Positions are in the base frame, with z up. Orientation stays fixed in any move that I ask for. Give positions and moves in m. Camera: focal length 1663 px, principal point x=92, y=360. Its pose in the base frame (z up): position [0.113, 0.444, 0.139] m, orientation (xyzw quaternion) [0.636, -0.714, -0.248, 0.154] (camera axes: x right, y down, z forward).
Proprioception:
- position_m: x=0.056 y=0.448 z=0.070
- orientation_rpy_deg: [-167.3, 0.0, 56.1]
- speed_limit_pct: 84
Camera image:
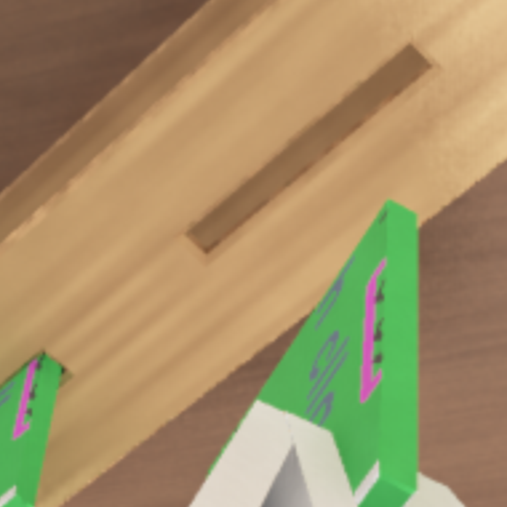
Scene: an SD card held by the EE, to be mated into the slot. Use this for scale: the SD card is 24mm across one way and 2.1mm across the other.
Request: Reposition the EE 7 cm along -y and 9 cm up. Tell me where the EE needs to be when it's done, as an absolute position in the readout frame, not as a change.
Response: x=0.056 y=0.378 z=0.160
